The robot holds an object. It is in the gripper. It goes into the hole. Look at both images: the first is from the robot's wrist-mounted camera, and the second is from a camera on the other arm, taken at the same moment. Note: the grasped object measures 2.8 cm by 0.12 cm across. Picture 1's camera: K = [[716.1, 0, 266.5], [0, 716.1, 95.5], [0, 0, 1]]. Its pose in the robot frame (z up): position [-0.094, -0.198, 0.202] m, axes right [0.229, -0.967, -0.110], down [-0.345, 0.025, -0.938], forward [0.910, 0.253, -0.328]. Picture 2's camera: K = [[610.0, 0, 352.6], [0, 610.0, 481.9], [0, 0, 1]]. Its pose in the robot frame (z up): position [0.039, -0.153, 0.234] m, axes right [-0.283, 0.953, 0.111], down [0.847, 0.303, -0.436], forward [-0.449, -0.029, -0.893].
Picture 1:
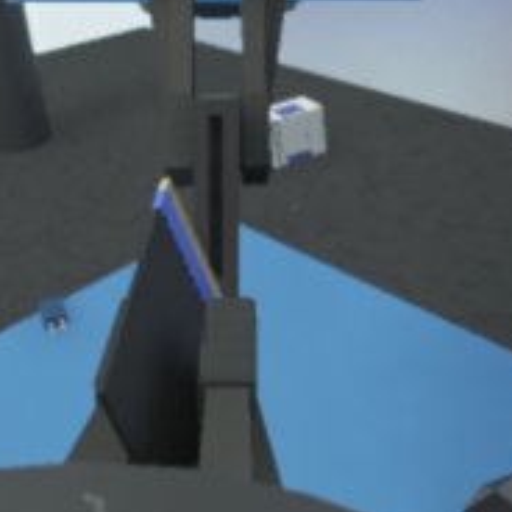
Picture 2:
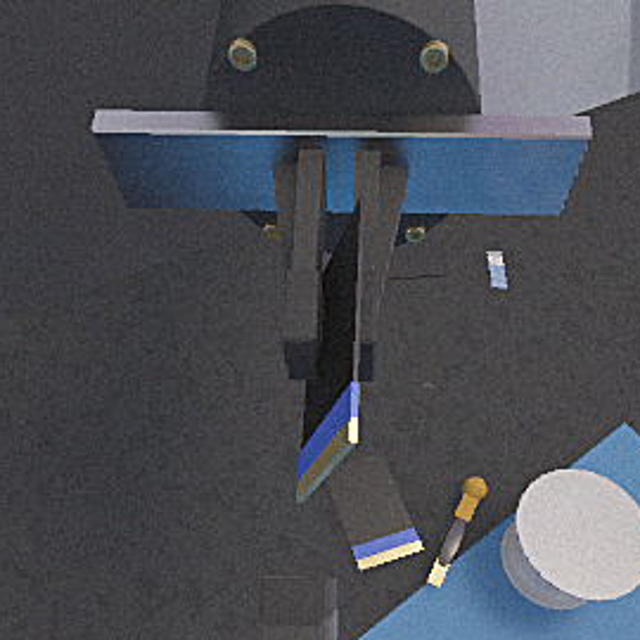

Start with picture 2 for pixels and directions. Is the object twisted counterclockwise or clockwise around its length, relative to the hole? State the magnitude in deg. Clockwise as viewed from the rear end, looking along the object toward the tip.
counterclockwise, 22°

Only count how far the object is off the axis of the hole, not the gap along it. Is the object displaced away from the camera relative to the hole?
Yes

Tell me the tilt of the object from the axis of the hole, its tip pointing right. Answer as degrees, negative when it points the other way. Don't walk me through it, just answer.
-2

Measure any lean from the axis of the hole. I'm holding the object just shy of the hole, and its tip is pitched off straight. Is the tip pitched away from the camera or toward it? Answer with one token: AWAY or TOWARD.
TOWARD

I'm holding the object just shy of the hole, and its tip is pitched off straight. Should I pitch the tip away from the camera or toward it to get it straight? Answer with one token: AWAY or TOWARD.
AWAY

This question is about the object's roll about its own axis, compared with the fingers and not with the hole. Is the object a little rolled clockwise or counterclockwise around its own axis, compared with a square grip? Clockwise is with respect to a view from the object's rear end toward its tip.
counterclockwise

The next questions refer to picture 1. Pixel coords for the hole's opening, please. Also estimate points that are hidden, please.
[216, 199]

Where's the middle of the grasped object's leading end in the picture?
[201, 259]

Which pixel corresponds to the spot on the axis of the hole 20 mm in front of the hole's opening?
[213, 222]

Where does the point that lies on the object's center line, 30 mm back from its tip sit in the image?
[183, 389]

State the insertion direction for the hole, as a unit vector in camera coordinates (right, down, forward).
[-0.05, -0.03, 1.00]

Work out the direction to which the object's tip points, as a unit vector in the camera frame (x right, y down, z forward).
[-0.02, -0.26, 0.97]

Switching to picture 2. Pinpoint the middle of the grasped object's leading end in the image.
[322, 475]

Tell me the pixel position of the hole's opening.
[306, 577]

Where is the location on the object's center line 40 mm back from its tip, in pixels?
[334, 281]

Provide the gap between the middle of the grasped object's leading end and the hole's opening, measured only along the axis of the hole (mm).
16.6 mm

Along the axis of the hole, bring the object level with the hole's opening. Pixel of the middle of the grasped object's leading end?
[321, 577]

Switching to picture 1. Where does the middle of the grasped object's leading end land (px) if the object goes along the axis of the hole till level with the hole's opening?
[206, 235]

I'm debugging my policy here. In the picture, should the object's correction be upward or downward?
Upward
